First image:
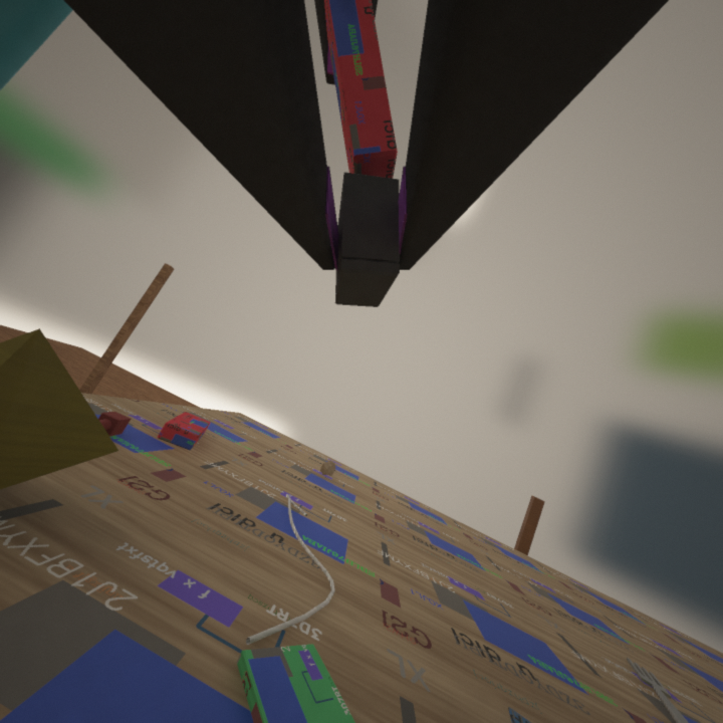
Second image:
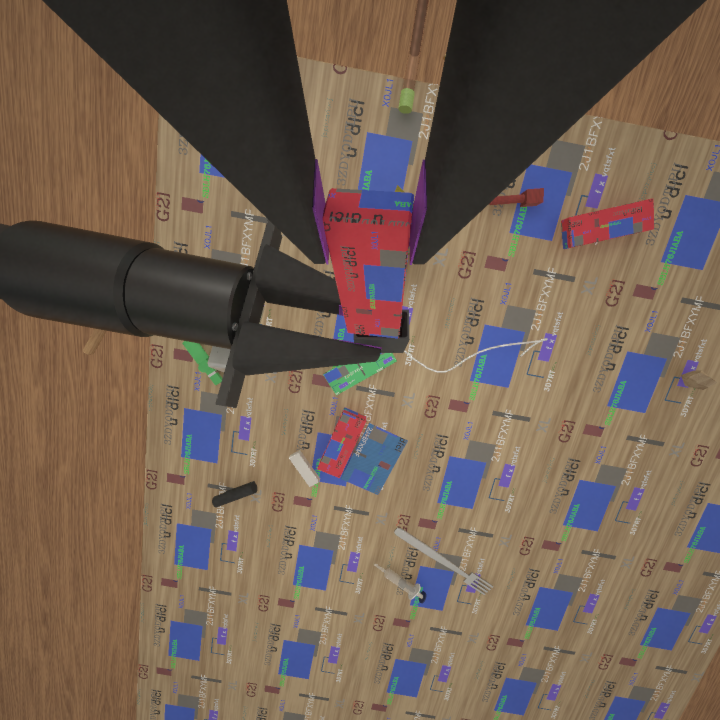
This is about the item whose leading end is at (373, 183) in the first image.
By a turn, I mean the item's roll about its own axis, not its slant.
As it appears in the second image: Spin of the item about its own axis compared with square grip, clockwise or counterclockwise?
clockwise
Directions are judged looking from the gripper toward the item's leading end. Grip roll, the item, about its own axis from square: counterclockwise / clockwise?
clockwise
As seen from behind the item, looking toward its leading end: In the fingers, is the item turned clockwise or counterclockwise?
clockwise
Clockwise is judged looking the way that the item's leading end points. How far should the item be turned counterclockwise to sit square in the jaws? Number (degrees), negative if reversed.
8
